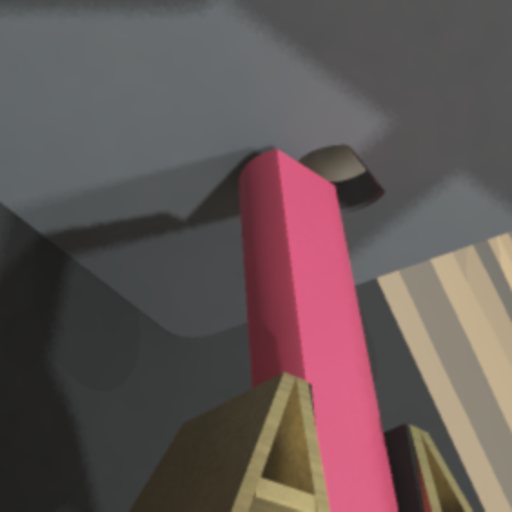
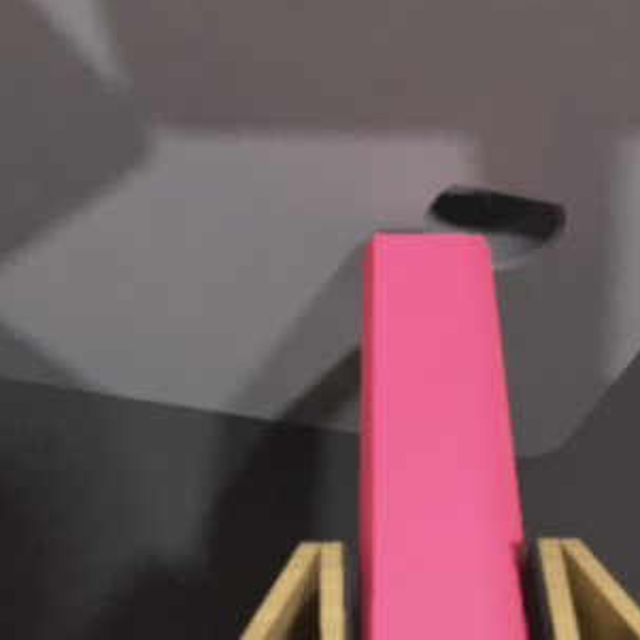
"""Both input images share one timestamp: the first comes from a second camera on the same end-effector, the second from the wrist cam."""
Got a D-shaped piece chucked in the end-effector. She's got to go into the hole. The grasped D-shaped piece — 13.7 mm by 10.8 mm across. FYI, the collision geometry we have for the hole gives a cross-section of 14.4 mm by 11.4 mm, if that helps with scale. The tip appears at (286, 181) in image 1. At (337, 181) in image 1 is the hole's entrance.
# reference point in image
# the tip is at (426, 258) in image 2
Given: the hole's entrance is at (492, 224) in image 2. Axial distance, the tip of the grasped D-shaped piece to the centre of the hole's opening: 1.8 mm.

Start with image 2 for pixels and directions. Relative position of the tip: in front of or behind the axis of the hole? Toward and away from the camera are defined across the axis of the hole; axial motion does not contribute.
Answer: behind
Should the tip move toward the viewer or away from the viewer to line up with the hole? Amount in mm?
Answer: toward, 2.4 mm
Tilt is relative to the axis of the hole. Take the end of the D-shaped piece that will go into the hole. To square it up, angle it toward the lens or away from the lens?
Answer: Toward the lens
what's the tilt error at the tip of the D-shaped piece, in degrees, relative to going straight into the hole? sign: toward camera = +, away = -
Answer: -3.6°
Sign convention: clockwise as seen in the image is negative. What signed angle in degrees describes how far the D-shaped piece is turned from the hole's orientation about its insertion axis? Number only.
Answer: 16.6
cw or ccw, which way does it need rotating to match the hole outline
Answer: cw
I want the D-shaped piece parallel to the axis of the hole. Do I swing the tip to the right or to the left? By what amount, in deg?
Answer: left, 1.5°
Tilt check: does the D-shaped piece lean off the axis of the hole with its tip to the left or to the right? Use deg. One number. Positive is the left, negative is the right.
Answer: -1.5
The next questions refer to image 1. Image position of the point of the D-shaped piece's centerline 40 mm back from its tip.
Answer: (323, 463)
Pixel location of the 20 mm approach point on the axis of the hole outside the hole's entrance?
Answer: (357, 302)
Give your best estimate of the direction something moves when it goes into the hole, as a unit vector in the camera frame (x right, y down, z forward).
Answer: [0.00, -0.67, 0.74]
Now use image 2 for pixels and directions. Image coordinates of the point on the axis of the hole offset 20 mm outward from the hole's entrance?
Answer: (517, 382)
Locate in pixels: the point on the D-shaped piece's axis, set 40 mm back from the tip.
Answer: (444, 624)
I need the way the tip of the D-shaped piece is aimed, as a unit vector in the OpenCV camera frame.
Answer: [0.05, -0.63, 0.77]
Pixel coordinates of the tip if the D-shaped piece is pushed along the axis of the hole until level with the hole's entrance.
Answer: (425, 246)
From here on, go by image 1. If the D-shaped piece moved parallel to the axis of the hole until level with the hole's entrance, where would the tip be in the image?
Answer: (285, 172)
